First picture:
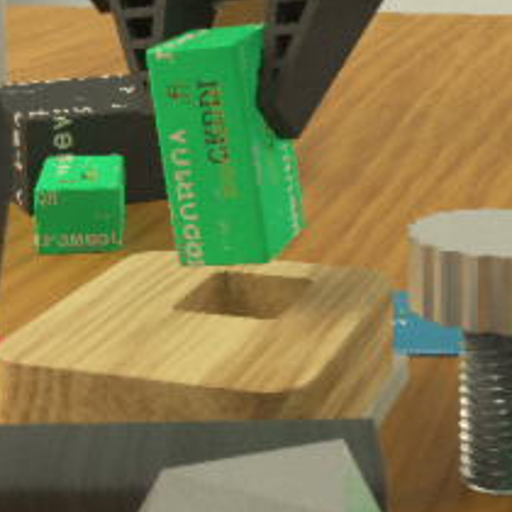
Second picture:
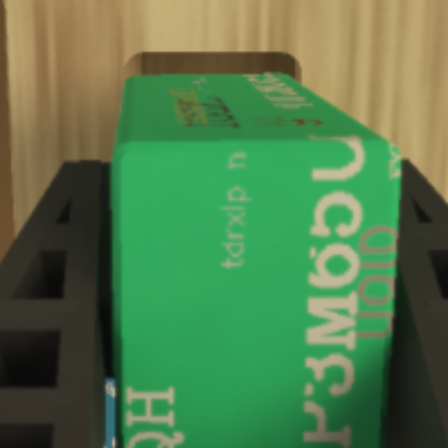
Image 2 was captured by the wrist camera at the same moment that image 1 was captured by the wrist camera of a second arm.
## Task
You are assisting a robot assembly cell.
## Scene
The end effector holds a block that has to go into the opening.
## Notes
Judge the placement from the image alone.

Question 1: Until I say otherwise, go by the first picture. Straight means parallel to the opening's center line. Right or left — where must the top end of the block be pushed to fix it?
It must be pushed to the right.

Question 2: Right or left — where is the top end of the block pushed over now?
It is pushed over to the left.

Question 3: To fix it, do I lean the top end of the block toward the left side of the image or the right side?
Right side
